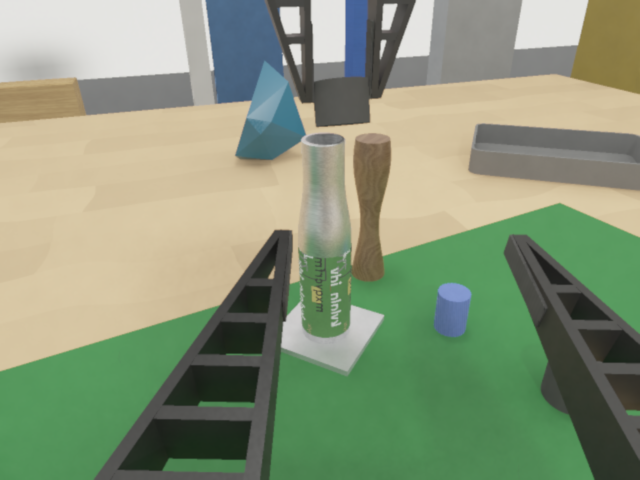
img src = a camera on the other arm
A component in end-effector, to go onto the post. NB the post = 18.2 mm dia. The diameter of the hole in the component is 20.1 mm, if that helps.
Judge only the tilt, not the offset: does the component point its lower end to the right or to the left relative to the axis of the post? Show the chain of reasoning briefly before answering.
Lower end at (343, 125)
10 mm back along its center line: (341, 99)
If it were straight, that would be at (343, 100)
The difference has a component of 1.7 px to the left
At about 2.47 px/mm, that's 1.7 / 2.47 = 0.7 mm
Its top leans asin(0.7 / 10) = 4° that way, so its lower end points to the right
So: right
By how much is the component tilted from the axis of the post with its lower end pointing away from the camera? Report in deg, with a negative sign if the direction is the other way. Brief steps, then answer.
Lower end at (343, 125)
10 mm back along its center line: (341, 99)
If it were straight, that would be at (343, 100)
The difference has a component of 1.7 px further from the camera
At about 0.58 px/mm, that's 1.7 / 0.58 = 2.9 mm
Its top leans asin(2.9 / 10) = 17° that way, so its lower end points nearer to the camera
So: -17
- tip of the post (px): (323, 138)
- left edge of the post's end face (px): (301, 138)
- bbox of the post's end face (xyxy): [301, 132, 345, 145]
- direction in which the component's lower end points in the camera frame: [0.08, 0.98, 0.21]
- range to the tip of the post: 19.9 cm
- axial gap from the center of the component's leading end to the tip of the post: 4.7 mm
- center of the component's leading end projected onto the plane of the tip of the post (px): (343, 136)
